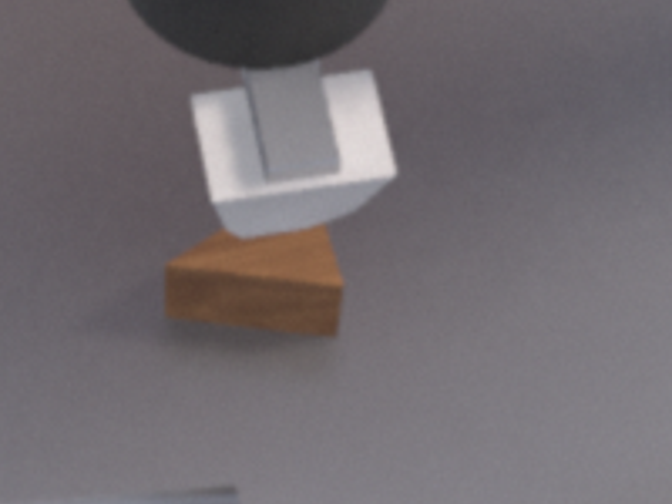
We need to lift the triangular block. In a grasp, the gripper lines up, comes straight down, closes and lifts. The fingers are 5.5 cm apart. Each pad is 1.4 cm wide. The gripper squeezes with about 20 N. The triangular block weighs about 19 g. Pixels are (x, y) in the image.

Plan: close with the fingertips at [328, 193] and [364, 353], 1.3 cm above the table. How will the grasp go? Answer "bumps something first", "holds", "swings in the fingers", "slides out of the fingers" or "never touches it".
holds
